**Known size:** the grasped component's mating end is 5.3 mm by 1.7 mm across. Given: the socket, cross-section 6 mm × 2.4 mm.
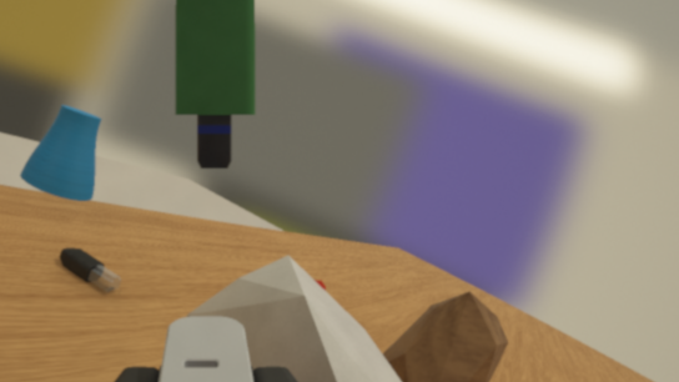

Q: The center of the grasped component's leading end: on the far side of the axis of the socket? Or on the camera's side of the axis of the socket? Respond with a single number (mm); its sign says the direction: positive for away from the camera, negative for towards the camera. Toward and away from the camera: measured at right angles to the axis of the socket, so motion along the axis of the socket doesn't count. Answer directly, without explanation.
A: 1.5
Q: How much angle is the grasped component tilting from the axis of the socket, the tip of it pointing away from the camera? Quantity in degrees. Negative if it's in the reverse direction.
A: 0
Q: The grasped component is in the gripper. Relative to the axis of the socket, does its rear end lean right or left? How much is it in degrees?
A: 0°
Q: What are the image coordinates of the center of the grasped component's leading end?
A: [214, 168]
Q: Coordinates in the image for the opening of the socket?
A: [200, 363]
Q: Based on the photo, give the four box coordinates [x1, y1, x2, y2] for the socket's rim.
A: [183, 359, 218, 366]
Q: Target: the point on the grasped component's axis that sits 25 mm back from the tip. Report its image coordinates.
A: [214, 8]
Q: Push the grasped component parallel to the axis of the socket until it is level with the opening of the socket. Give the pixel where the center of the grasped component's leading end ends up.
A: [213, 358]
